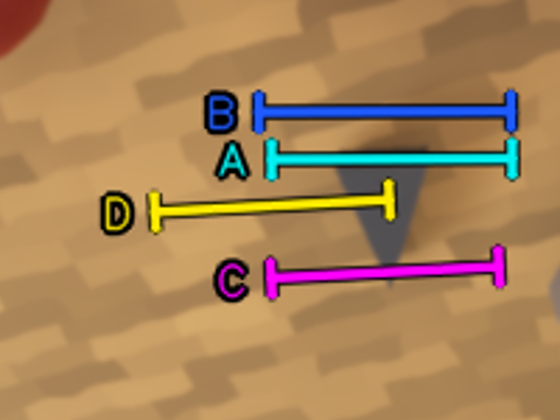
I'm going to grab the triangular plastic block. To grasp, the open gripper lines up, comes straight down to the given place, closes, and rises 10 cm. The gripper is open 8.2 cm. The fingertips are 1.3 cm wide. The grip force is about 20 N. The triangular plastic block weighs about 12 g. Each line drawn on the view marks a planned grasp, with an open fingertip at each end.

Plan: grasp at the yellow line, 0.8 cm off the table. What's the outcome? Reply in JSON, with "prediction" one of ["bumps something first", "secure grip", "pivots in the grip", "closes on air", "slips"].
{"prediction": "bumps something first"}
